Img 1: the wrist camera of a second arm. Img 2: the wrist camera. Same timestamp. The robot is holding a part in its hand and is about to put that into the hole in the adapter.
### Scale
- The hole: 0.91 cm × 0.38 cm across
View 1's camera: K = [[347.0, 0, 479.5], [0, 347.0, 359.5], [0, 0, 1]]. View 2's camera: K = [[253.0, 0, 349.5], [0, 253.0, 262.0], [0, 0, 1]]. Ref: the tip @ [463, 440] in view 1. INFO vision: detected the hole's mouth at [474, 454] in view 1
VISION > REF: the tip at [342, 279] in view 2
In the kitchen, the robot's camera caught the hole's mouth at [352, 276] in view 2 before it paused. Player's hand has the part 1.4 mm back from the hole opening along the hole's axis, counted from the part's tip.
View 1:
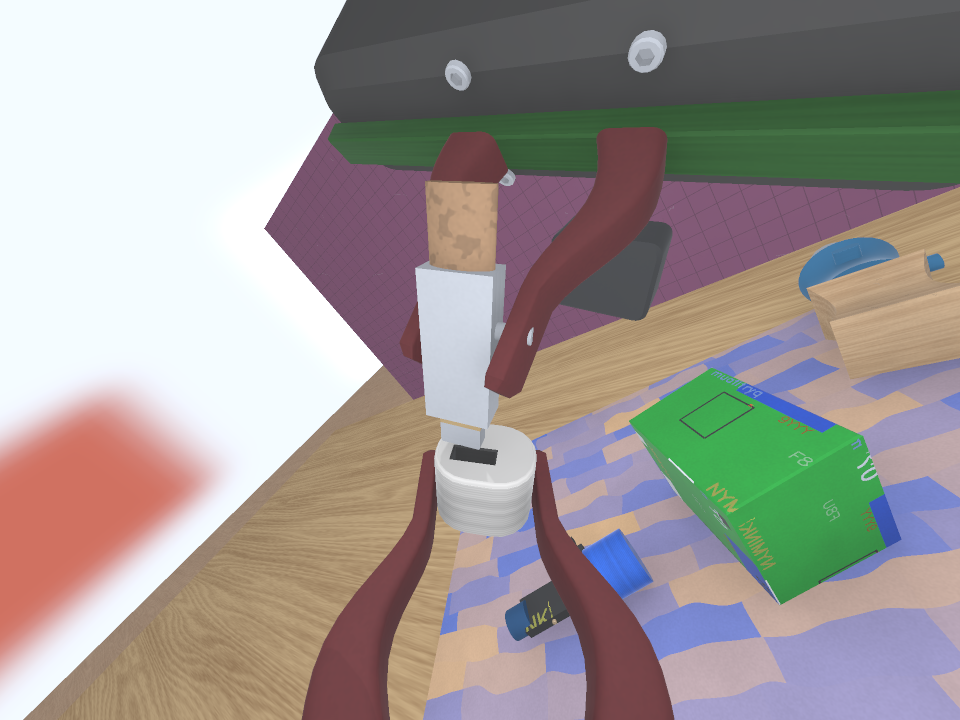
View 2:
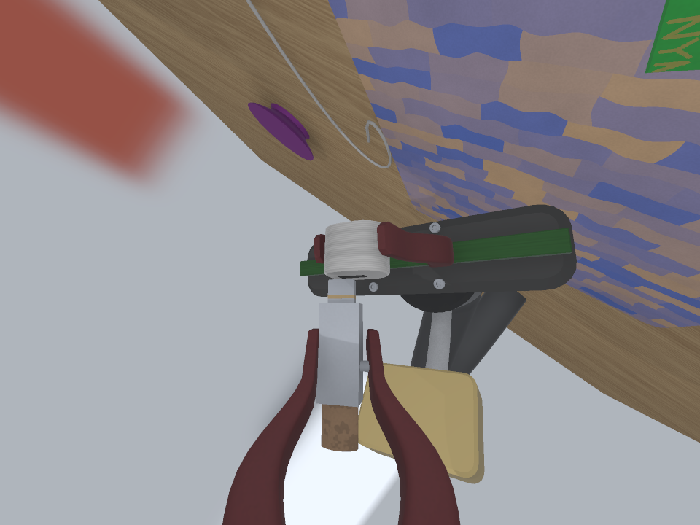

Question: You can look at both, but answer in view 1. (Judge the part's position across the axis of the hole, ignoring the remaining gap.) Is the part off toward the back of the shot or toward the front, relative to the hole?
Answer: Toward the back
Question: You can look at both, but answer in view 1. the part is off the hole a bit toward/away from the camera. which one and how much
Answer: away, 3.0 mm
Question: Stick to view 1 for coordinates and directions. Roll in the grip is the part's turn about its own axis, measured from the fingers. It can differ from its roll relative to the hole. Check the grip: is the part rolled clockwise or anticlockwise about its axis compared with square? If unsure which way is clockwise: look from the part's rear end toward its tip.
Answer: anticlockwise
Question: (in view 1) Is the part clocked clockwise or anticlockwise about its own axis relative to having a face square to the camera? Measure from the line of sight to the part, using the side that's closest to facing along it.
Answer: clockwise
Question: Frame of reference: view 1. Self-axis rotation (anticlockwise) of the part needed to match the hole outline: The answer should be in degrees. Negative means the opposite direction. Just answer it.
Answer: 9
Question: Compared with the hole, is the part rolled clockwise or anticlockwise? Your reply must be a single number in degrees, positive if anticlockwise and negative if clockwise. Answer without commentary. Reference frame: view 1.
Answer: -9
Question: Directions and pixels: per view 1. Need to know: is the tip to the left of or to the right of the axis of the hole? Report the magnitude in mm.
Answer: left, 2.4 mm
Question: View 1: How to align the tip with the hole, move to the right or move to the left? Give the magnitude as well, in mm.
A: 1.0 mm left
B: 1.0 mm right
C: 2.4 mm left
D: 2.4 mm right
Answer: D
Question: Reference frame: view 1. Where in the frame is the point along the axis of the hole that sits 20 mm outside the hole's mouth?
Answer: [475, 376]
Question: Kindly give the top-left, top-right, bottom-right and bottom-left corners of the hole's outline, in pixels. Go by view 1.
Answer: [455, 445], [496, 451], [493, 463], [451, 458]
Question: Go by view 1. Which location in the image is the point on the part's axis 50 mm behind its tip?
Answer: [461, 187]
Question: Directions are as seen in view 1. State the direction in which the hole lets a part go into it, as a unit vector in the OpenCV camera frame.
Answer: [-0.02, 0.87, 0.50]
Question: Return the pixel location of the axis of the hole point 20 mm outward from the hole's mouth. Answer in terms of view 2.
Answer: [352, 335]
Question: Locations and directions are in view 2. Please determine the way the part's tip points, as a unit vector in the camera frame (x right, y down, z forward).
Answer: [0.01, -0.97, 0.23]
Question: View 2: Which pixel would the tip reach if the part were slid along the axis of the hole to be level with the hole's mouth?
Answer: [342, 276]
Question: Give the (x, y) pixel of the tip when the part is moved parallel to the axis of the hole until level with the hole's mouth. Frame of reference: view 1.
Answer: [463, 444]
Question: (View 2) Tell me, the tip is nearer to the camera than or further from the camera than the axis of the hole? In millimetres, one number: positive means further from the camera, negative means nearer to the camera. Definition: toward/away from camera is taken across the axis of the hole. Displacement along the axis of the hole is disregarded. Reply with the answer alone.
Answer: -1.2
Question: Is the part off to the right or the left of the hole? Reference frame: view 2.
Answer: It's off to the left.
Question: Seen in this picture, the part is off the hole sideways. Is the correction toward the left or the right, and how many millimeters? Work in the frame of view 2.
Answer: Toward the right, 3.7 mm
